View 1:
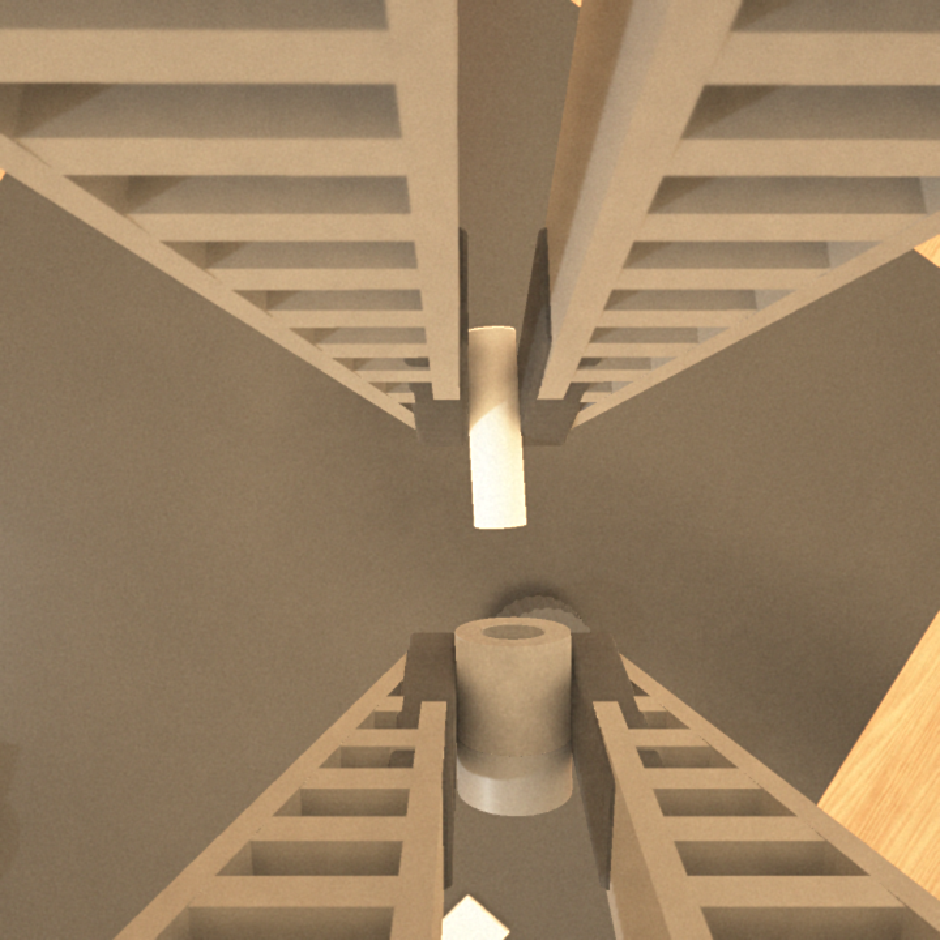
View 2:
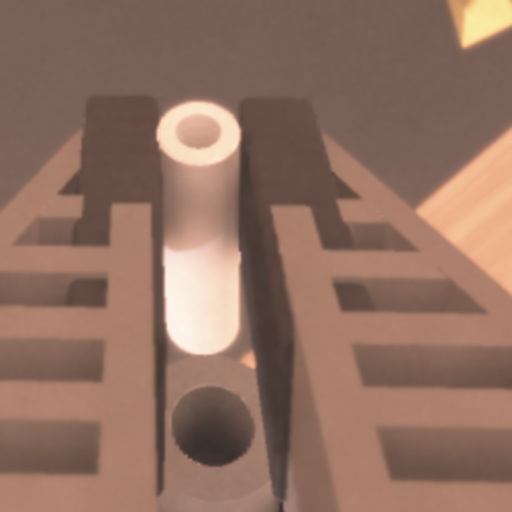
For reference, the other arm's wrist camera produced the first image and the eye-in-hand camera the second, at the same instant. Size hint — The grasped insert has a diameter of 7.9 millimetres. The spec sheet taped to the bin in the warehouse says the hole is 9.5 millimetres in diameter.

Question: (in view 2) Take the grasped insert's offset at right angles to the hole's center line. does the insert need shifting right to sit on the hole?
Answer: yes
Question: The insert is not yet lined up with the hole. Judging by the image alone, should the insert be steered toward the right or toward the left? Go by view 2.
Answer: Toward the right
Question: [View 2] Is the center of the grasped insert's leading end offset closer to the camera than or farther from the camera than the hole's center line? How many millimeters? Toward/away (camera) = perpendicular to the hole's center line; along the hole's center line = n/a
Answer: Farther, 2 mm
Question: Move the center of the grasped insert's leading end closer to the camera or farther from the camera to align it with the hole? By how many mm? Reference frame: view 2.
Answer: Closer, 2 mm
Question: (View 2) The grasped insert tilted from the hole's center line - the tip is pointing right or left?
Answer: Right
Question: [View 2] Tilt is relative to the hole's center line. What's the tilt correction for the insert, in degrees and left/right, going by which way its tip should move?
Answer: 3° left
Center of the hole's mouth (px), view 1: (512, 630)
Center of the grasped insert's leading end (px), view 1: (500, 524)
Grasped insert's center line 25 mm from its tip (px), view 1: (491, 361)
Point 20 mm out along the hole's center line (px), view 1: (511, 498)
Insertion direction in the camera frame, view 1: [0.01, 1.00, 0.03]
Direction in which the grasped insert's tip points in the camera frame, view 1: [0.06, 1.00, 0.04]
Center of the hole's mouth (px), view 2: (212, 423)
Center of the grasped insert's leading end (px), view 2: (202, 321)
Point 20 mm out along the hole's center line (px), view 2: (219, 317)
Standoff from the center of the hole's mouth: 16 mm
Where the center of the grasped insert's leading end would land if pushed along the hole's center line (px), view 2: (198, 404)
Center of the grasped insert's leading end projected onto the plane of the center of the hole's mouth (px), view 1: (501, 627)
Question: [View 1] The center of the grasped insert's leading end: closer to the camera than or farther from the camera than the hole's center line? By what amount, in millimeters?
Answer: Farther, 2 mm
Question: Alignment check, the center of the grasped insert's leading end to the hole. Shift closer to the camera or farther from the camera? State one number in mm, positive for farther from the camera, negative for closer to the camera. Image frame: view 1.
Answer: -2
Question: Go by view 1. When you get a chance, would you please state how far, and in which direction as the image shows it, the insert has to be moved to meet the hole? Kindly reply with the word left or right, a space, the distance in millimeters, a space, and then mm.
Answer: right 2 mm
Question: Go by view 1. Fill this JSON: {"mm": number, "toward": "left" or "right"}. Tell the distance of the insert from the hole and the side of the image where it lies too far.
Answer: {"mm": 2, "toward": "left"}
